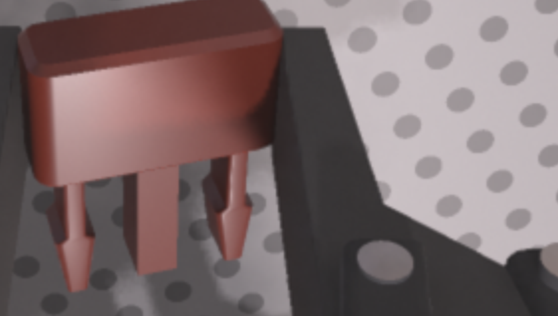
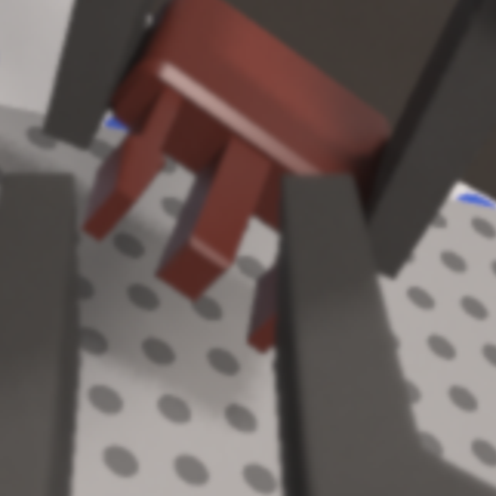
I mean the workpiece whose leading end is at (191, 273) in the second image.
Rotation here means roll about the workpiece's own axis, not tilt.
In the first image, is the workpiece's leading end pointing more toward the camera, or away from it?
Away
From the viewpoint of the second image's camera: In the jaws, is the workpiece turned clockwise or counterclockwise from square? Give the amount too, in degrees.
Clockwise, 15.9 degrees
